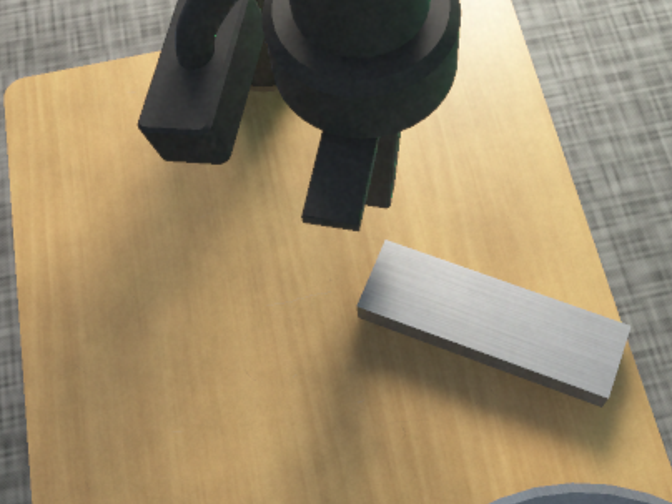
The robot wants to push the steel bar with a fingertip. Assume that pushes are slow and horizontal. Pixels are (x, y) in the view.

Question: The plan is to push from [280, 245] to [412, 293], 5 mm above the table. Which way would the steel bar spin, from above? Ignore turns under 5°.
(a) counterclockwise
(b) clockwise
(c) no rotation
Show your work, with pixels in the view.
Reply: In the view, it goes mostly right.
The center of mass is at [491, 321].
The push's line passes through the center of mass.
Pushing right, through the center of mass, slides it with almost no turn.
Answer: c
